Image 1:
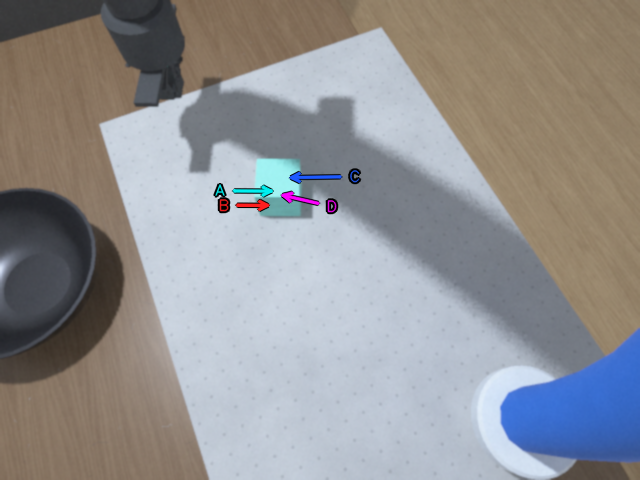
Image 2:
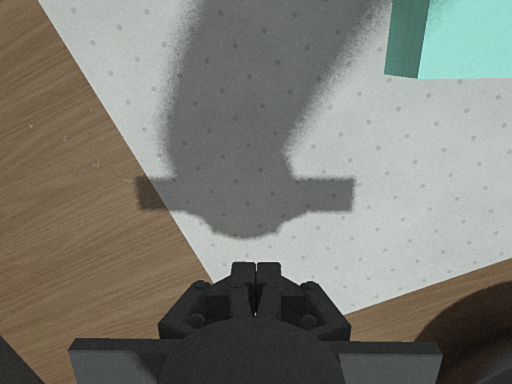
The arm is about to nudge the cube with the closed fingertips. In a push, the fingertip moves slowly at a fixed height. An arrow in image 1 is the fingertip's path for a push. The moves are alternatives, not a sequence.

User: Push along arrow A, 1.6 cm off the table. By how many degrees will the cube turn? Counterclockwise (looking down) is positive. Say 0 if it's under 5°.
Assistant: 0

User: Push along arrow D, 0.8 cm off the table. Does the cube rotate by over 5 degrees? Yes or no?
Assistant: No
